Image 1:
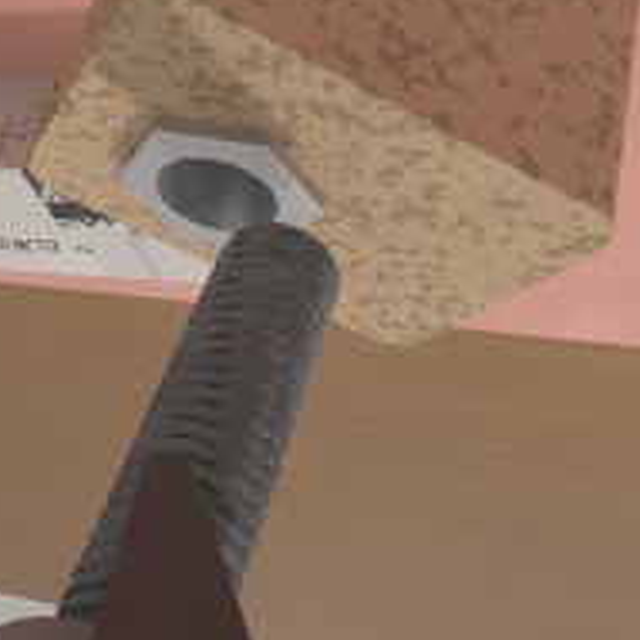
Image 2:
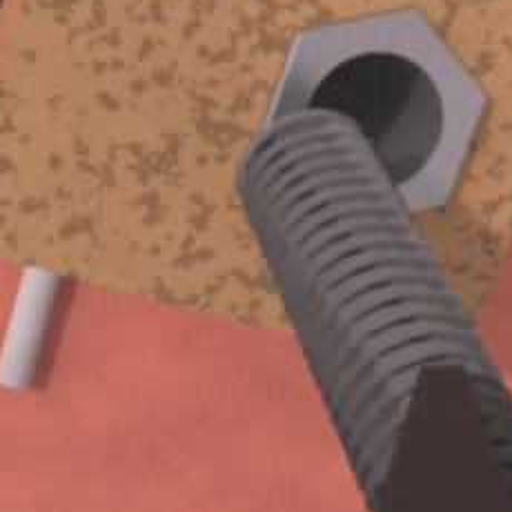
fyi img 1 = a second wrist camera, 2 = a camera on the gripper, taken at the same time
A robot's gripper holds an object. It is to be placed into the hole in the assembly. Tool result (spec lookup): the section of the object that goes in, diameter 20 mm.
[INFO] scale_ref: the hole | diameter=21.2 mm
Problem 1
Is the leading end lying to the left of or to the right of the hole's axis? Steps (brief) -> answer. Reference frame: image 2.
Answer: Leading end at (303, 165), hole at (375, 122)
Gap along the axis ≈ 11.6 mm
Pushed straight in, it lands at (286, 144)
Its miss has a component of 89.2 px to the left
Scale that way ≈ 6.67 px/mm
Offset = 89.2 / 6.67 = 13.4 mm
Final answer: left
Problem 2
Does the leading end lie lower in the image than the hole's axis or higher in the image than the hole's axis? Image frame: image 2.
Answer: lower
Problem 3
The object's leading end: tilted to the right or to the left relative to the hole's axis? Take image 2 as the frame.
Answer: left
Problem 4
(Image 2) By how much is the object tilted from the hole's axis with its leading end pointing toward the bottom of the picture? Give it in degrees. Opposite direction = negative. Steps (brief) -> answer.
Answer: Leading end at (303, 165)
30 mm back along its center line: (372, 311)
If it were straight, that would be at (359, 236)
The difference has a component of 82.6 px toward the bottom of the picture
At about 7.9 px/mm, that's 82.6 / 7.9 = 10.5 mm
Its back end leans asin(10.5 / 30) = 20° that way, so its leading end points toward the top of the picture
Final answer: -20
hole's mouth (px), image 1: (216, 196)
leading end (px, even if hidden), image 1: (280, 269)
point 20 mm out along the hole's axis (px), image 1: (184, 299)
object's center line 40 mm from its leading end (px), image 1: (209, 451)
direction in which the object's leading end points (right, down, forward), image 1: [0.32, -0.63, 0.71]
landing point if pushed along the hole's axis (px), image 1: (296, 209)
